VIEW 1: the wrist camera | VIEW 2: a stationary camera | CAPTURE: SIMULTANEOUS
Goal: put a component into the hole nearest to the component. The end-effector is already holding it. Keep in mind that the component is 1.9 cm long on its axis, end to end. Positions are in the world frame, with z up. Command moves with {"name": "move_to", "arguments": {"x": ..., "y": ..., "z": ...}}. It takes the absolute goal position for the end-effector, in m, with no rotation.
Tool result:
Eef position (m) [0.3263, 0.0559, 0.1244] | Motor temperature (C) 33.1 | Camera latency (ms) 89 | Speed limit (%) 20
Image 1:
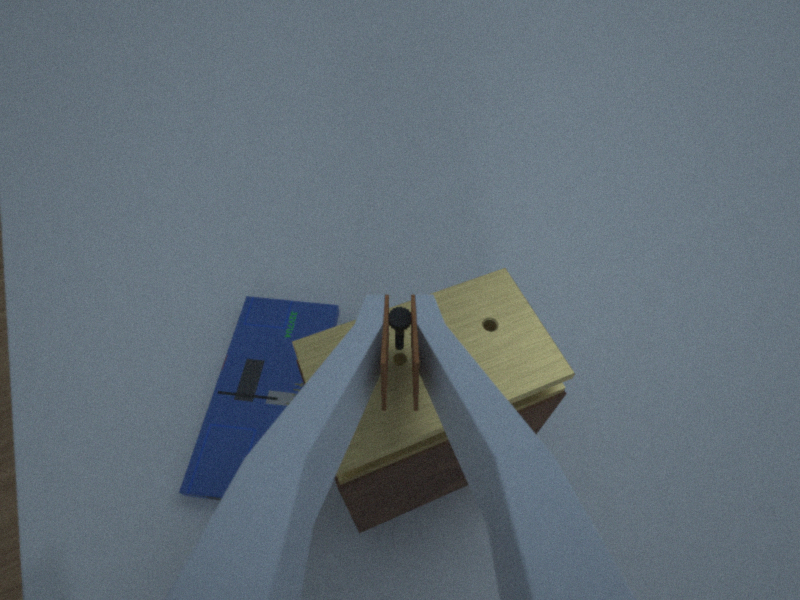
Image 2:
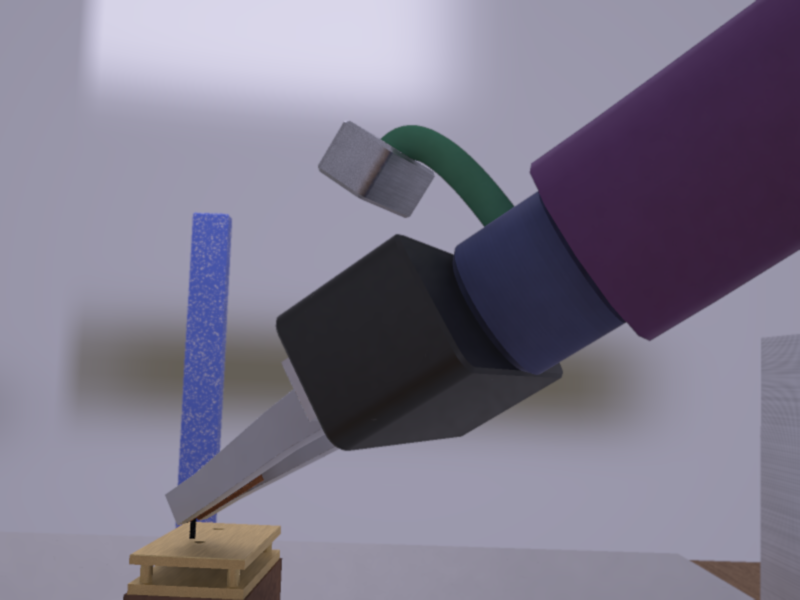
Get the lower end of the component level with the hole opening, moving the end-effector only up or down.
{"name": "move_to", "arguments": {"x": 0.3263, "y": 0.0559, "z": 0.1232}}

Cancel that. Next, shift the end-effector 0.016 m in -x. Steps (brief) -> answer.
Now at [0.3263, 0.0559, 0.1244]
Move by [-0.0160, 0.0000, 0.0000]
x: 0.3263 - 0.0160 = 0.3103
y: 0.0559 + 0.0000 = 0.0559
z: 0.1244 + 0.0000 = 0.1244
So: {"name": "move_to", "arguments": {"x": 0.3103, "y": 0.0559, "z": 0.1244}}
